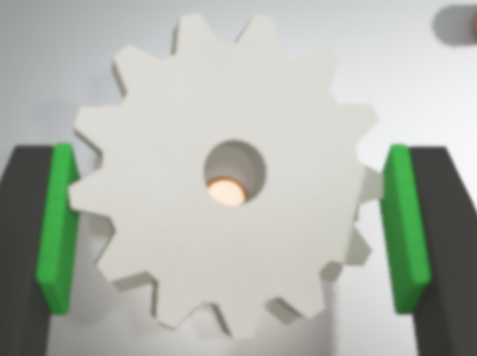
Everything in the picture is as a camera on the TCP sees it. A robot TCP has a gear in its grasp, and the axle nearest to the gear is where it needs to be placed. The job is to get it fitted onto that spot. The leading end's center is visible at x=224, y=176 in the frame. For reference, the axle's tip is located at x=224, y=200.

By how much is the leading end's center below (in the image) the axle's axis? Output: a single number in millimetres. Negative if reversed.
-3

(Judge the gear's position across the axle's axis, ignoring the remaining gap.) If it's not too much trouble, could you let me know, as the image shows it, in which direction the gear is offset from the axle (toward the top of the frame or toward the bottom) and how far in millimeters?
Toward the top of the frame, 3 mm

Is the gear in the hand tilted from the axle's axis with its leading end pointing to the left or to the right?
left

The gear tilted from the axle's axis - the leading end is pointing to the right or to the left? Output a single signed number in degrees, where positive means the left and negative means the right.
11

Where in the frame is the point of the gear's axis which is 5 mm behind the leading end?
x=231, y=173

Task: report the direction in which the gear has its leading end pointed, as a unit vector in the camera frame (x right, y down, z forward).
[-0.19, 0.08, 0.98]

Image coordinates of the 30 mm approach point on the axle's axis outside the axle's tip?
x=229, y=185

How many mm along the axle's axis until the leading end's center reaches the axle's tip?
Hard to tell from nearly end-on: roughly 3 to 16 mm. A side view would help.

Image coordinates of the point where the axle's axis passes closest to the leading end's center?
x=225, y=197

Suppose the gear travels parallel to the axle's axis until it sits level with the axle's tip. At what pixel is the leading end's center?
x=223, y=179
